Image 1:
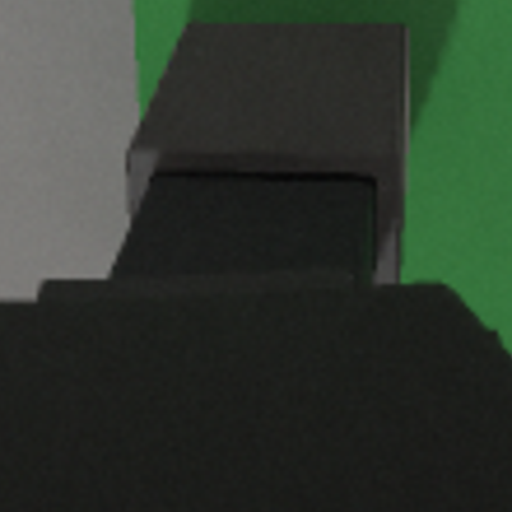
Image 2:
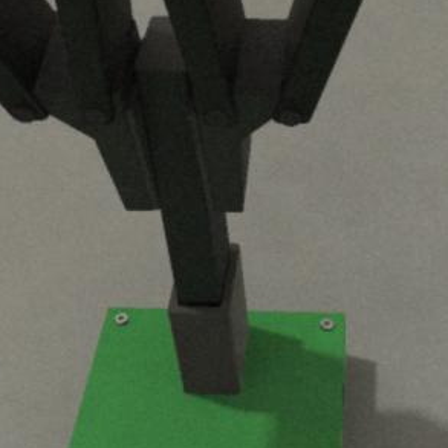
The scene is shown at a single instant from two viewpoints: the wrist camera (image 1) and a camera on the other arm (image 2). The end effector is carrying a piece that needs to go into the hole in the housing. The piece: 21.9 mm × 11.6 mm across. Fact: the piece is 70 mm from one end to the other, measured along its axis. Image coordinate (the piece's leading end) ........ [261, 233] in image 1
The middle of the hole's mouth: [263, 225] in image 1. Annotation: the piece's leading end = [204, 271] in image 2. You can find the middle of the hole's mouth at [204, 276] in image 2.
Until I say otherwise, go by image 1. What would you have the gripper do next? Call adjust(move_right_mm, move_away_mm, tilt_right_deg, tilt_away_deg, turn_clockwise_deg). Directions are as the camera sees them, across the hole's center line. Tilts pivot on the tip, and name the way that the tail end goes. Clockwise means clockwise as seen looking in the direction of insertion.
adjust(0.0, 0.1, 0, 0, 0)

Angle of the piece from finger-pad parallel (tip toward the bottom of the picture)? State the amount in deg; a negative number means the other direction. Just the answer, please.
0

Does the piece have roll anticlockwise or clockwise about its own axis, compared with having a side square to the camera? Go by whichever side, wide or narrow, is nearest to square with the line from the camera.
anticlockwise
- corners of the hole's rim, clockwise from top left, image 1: [148, 168], [377, 173], [376, 280], [154, 273]
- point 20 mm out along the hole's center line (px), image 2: [196, 221]
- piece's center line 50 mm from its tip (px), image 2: [180, 119]
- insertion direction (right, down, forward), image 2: [0.03, 0.70, 0.71]
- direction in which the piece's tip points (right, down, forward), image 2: [0.03, 0.71, 0.70]
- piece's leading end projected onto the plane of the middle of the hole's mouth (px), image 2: [204, 276]
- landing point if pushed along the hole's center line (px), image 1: [263, 225]
